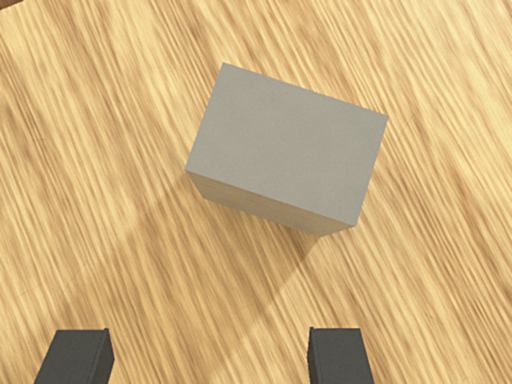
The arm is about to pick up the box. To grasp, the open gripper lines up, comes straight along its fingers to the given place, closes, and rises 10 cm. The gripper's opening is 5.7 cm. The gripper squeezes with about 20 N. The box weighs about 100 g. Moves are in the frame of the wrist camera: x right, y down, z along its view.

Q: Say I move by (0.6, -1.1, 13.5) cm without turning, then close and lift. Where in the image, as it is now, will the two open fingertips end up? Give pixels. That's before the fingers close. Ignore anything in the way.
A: (193, 250) and (293, 250)

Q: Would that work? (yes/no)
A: no
